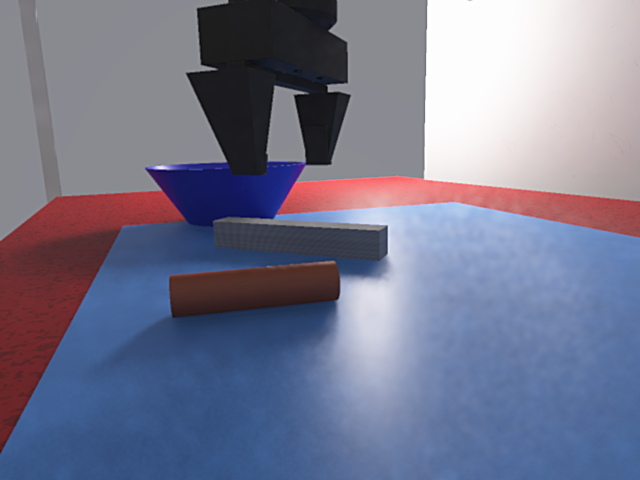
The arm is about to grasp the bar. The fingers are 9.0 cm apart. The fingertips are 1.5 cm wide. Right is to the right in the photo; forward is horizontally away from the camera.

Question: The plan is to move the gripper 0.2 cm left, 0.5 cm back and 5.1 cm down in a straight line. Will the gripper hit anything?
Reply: No.
